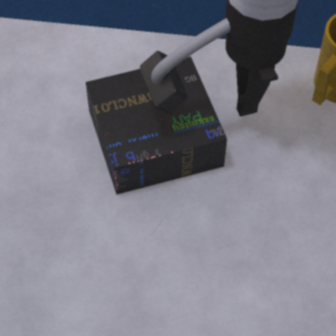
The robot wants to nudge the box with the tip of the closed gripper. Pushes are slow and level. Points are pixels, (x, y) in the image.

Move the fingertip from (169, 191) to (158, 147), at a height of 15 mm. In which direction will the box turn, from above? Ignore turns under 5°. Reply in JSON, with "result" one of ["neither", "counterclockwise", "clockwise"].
{"result": "neither"}
